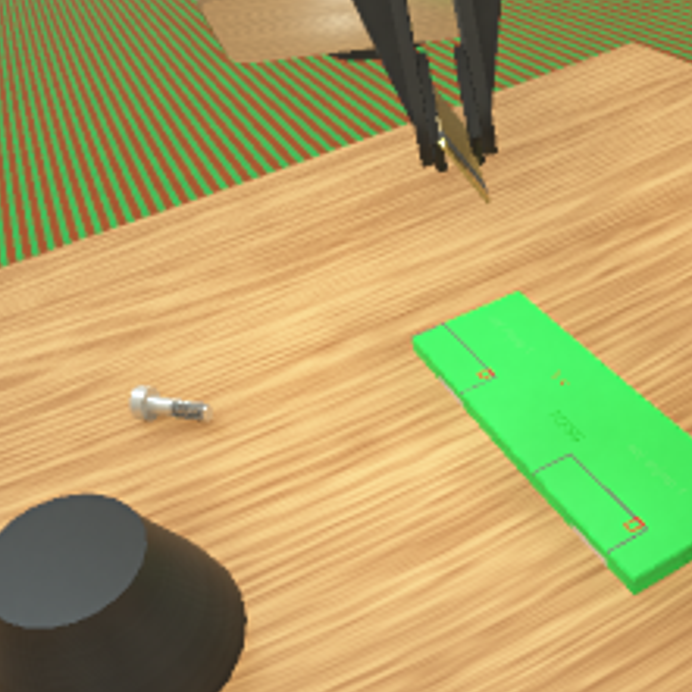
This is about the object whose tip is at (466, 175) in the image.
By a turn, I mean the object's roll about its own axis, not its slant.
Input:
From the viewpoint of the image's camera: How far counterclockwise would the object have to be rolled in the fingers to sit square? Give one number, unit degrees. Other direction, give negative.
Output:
-28
